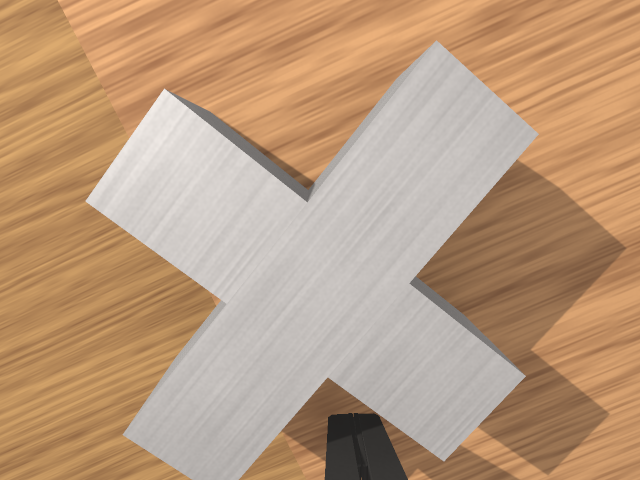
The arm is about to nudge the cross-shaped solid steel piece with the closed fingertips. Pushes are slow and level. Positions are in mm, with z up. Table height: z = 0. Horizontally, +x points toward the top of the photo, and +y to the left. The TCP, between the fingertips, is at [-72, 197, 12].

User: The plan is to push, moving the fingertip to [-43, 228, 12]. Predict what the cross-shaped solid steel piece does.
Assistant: It slides, and turns clockwise by about 30° (seen from above).
